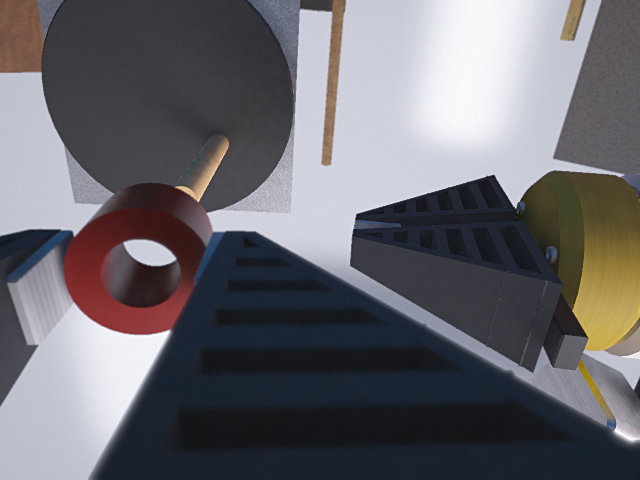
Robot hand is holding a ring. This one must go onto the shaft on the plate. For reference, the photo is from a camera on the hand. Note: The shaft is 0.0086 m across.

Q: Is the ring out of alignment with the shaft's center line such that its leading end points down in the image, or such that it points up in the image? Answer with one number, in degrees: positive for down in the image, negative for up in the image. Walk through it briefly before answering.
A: Leading end at (155, 237)
10 mm back along its center line: (148, 256)
If it were straight, that would be at (139, 262)
The difference has a component of 5.3 px up in the image
At about 5.03 px/mm, that's 5.3 / 5.03 = 1.1 mm
Its back end leans asin(1.1 / 10) = 6° that way, so its leading end points down in the image
=> 6

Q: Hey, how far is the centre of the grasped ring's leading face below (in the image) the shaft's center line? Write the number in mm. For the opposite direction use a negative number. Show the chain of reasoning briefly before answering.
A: Leading end at (155, 237), shaft at (182, 200)
Gap along the axis ≈ 43.2 mm
Pushed straight on, it lands at (199, 171)
Its miss has a component of 28.4 px up in the image
Scale that way ≈ 3.29 px/mm
Offset = 28.4 / 3.29 = 8.6 mm
=> -8.6

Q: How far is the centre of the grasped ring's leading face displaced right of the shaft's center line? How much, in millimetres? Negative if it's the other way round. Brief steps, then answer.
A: Leading end at (155, 237), shaft at (182, 200)
Gap along the axis ≈ 43.2 mm
Pushed straight on, it lands at (199, 171)
Its miss has a component of 20.7 px right
Scale that way ≈ 3.48 px/mm
Offset = 20.7 / 3.48 = 5.9 mm
=> 5.9

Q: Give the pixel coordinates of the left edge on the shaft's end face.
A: (167, 200)

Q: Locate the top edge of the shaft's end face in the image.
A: (180, 186)

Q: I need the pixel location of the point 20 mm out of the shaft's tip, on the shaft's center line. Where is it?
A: (163, 228)

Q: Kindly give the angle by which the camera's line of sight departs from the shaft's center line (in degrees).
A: 25°

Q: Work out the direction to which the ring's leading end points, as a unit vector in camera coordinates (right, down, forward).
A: [-0.23, -0.33, 0.92]

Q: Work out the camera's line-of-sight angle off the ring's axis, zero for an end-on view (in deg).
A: 21°
